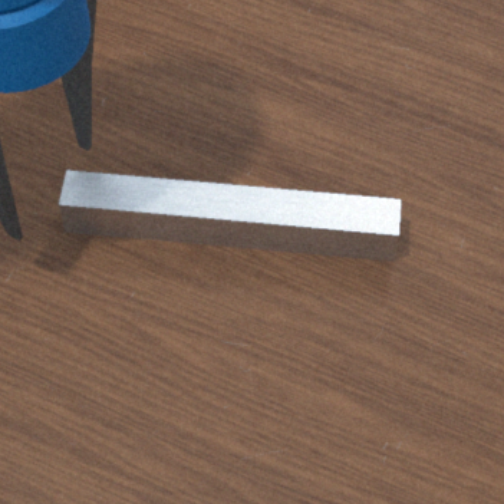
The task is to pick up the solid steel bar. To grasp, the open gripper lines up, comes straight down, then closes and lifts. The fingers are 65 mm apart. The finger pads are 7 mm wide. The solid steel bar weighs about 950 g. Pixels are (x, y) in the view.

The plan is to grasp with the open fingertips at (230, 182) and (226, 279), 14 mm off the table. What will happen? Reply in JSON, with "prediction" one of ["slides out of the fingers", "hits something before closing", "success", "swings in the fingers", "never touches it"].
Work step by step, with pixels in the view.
Way in: clear.
The fingers overlap it by 13 mm from their tips.
Width at the pads: 23 mm
Once gripped, the pads press on it head-on.
Weight: about 950 g
Center of mass: (231, 216), 1 mm horizontally from the middle of where it's gripped
The pads can hold that.
Answer: {"prediction": "success"}
